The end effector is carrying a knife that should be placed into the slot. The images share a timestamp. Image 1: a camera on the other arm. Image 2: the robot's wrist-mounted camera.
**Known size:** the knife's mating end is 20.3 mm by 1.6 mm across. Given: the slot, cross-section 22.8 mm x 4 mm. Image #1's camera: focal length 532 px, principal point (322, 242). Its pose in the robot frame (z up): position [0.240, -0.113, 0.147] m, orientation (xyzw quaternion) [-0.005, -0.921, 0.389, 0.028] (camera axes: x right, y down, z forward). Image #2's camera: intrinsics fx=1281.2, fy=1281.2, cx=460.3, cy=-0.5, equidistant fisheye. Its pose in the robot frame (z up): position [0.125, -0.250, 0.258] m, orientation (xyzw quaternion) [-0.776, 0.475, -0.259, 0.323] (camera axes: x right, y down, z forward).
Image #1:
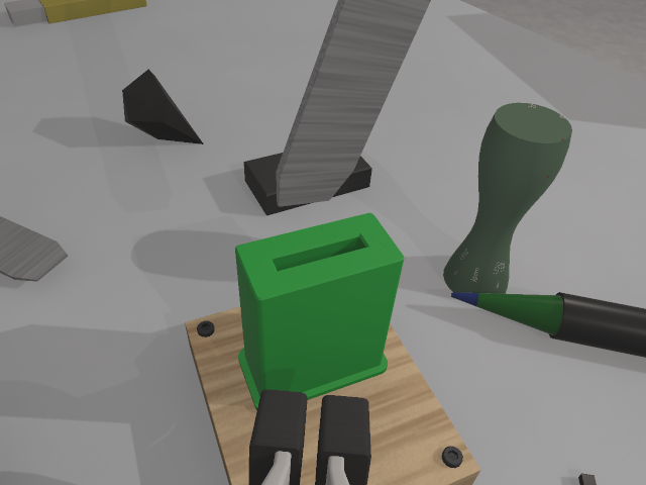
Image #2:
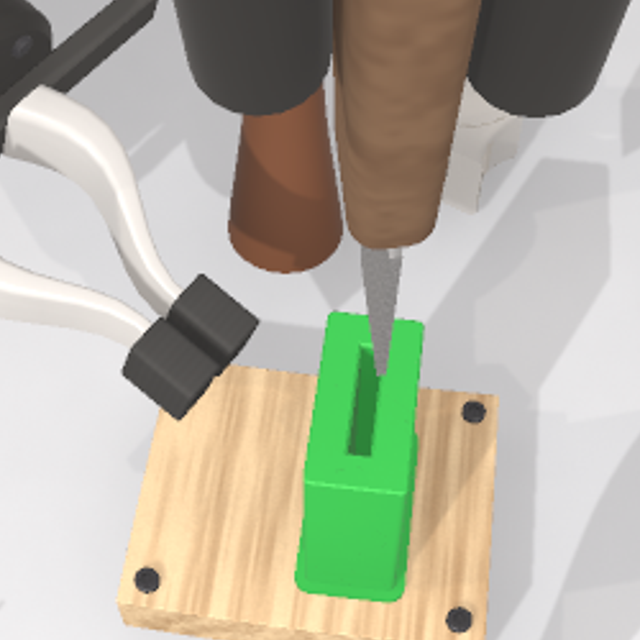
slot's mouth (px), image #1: (319, 251)
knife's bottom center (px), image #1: (304, 202)
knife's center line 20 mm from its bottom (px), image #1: (338, 119)
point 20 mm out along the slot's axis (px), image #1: (324, 184)
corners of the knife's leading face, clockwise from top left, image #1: (276, 204), (327, 198), (329, 200), (278, 206)
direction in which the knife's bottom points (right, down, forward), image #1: [-0.35, 0.77, 0.54]
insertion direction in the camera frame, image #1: [-0.05, 0.72, 0.70]
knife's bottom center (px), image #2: (372, 327)
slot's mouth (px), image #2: (366, 398)
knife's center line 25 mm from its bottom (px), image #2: (375, 288)
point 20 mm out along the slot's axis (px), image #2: (370, 337)
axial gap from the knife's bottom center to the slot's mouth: 16.4 mm
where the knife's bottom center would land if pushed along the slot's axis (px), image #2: (368, 377)
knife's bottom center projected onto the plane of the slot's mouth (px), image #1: (302, 256)
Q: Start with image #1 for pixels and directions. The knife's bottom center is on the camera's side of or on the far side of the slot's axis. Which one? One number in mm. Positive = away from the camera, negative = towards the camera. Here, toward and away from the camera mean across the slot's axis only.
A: -1.8
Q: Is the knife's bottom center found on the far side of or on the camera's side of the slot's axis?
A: camera's side
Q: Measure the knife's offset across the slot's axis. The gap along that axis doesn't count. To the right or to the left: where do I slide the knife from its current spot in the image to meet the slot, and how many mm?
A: To the right, 4.1 mm
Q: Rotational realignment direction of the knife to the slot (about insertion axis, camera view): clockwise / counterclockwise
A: clockwise
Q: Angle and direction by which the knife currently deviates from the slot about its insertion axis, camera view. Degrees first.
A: 14.4° counterclockwise
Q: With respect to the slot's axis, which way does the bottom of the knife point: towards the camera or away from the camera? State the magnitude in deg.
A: 9.1 degrees towards
